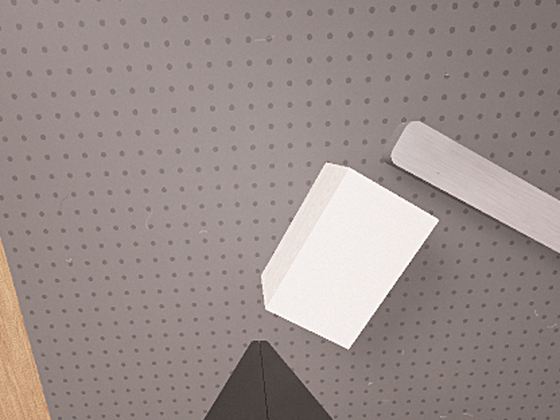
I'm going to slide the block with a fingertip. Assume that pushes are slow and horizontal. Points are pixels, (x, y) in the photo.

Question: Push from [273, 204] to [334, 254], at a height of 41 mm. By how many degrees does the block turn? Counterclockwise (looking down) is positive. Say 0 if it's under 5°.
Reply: 0
